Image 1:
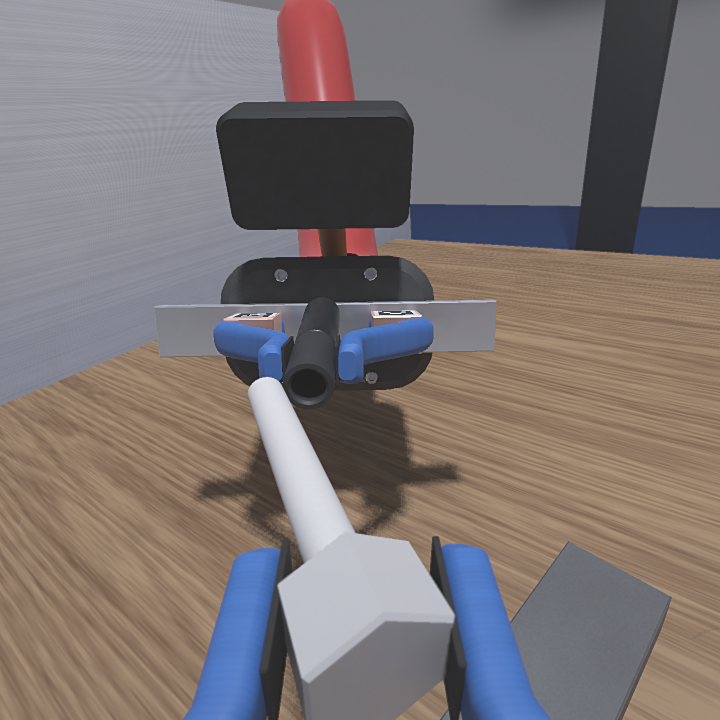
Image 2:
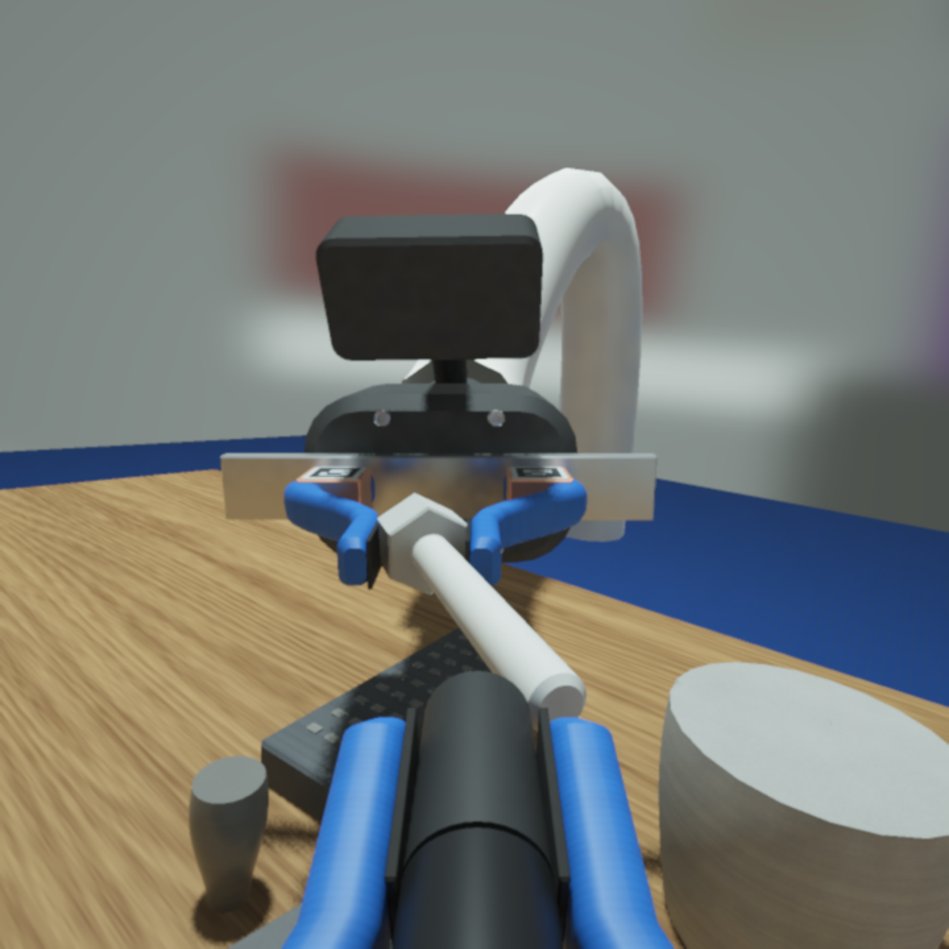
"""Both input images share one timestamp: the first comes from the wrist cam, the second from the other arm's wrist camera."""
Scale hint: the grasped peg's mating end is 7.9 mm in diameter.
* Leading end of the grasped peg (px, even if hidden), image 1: (264, 391)
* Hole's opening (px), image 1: (308, 387)
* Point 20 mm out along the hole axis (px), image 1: (298, 436)
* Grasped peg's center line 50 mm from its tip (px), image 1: (334, 559)
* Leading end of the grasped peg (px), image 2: (561, 708)
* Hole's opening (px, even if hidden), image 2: (477, 718)
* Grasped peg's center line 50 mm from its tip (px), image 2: (436, 559)
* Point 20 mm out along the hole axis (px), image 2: (477, 632)
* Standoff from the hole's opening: 1.7 mm
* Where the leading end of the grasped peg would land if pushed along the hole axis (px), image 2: (563, 717)
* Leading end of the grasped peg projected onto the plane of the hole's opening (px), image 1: (266, 387)
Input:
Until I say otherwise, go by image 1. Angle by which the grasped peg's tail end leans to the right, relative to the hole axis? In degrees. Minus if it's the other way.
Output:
+19.6
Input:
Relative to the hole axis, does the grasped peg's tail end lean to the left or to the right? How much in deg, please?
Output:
Right, 19.6 deg
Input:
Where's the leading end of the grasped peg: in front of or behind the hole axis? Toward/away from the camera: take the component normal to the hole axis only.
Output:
Behind
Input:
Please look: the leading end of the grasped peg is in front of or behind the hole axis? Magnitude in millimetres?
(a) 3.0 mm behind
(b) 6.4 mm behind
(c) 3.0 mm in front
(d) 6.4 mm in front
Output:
a
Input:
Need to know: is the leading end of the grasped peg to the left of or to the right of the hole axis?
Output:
Left
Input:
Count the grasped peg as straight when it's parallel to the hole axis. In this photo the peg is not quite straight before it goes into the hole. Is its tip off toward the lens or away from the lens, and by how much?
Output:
Away from the lens, 6.8°
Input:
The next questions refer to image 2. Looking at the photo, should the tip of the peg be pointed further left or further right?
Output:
It should be pointed further left.
